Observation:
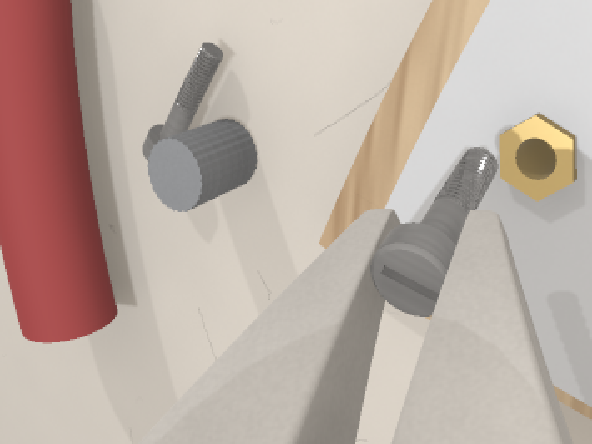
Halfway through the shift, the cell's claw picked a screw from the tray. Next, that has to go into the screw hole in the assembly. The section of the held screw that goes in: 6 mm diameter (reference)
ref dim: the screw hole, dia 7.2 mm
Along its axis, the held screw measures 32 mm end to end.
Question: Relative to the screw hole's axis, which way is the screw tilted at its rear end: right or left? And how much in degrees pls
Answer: Right, 1°

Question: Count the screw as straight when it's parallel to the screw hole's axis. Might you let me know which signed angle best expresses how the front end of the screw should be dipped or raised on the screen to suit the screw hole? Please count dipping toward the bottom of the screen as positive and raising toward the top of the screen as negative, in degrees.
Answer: +15°

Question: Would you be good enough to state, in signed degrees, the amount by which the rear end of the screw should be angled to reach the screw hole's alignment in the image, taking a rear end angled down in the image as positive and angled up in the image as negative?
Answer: -15°

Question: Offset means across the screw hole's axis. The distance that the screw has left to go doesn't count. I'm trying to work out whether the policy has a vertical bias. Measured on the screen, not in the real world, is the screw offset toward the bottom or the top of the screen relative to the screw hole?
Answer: Top

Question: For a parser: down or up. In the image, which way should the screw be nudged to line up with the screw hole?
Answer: down

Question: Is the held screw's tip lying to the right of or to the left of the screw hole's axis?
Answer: Left

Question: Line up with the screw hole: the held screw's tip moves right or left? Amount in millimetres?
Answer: Right, 5.7 mm
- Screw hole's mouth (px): [536, 159]
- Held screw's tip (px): [480, 163]
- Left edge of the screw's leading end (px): [463, 162]
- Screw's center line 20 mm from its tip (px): [438, 233]
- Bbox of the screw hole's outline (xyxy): [515, 137, 556, 179]
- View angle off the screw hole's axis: 21°
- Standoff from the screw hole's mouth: 11.5 mm
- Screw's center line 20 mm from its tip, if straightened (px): [431, 198]
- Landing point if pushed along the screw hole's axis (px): [503, 146]
